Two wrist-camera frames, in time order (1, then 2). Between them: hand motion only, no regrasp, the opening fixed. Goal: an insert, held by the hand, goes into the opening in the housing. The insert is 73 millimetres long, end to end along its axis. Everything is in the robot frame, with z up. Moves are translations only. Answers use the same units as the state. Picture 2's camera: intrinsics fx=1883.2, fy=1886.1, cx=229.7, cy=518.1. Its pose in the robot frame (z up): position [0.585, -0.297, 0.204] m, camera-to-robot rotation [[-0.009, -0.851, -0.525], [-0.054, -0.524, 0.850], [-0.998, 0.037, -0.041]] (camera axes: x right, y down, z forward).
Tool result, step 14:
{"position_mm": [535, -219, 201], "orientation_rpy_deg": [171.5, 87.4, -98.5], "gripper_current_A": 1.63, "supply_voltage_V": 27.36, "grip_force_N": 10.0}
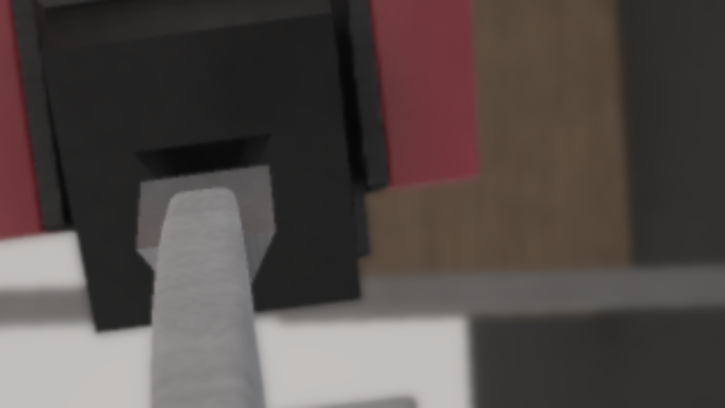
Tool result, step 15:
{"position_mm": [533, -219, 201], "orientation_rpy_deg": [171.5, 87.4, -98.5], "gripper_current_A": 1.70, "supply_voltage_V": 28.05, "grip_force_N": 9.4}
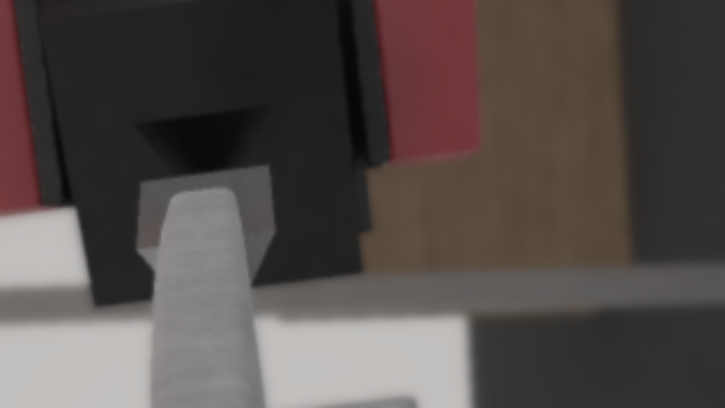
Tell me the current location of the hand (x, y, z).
[533, -219, 201]
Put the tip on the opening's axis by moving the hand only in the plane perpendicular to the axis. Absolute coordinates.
[533, -219, 201]
